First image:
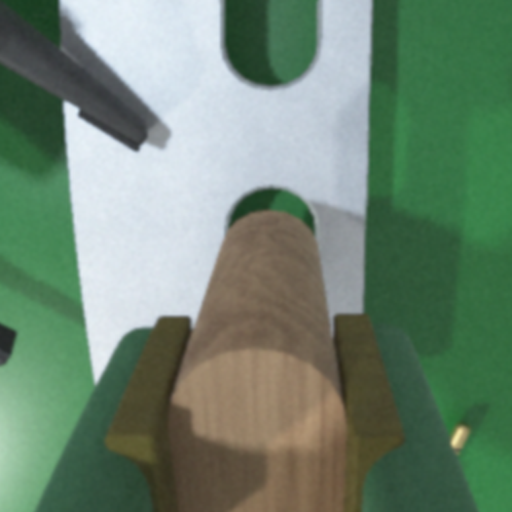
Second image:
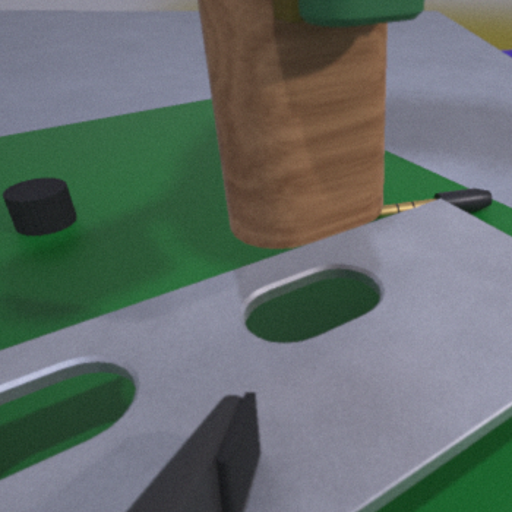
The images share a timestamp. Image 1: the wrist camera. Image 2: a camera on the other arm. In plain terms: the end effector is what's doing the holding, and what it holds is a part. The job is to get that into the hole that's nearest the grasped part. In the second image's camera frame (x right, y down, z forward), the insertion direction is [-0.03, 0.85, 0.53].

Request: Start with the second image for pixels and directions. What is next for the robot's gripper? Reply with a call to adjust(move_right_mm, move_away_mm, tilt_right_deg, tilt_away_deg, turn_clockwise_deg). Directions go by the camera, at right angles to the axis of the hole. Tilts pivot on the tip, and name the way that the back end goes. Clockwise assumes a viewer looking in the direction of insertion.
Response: adjust(0.0, 0.0, 0, 0, 0)
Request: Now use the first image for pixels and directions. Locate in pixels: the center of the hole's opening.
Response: x=272, y=255
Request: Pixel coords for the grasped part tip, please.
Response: x=270, y=287
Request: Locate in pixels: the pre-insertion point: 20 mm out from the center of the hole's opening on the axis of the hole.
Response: x=270, y=279
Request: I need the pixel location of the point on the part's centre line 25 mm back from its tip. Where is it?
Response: x=267, y=327
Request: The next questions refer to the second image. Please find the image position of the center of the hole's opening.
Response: x=314, y=299
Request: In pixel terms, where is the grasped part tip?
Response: x=309, y=213
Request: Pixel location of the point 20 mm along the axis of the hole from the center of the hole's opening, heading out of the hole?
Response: x=310, y=234
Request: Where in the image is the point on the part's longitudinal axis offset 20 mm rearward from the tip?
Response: x=305, y=134
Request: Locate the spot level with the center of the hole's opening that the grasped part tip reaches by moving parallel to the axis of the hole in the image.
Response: x=314, y=299
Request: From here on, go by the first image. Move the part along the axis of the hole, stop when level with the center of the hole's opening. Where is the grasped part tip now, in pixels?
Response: x=272, y=255
